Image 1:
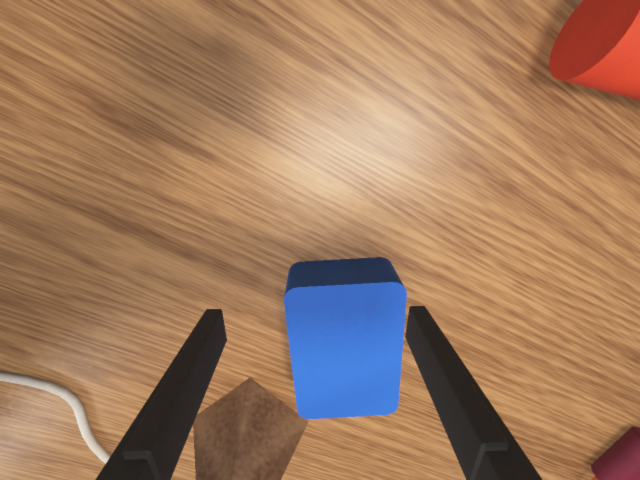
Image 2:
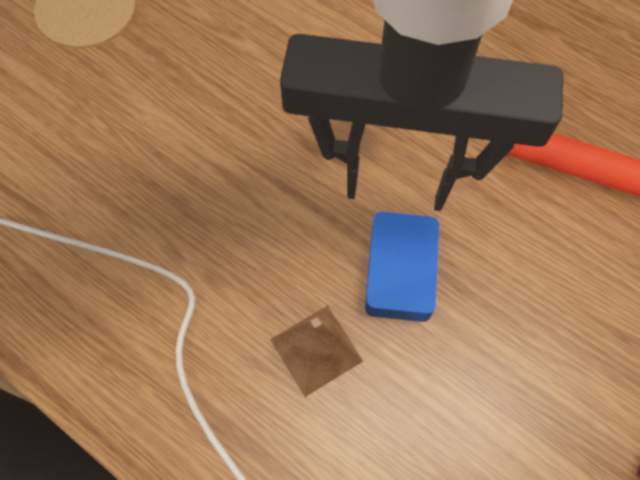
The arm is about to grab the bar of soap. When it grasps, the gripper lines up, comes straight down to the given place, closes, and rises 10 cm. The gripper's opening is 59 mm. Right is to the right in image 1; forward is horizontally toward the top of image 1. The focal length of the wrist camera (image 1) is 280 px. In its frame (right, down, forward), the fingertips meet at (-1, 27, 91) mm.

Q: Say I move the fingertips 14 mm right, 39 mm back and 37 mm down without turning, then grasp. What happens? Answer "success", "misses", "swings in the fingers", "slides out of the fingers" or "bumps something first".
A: success
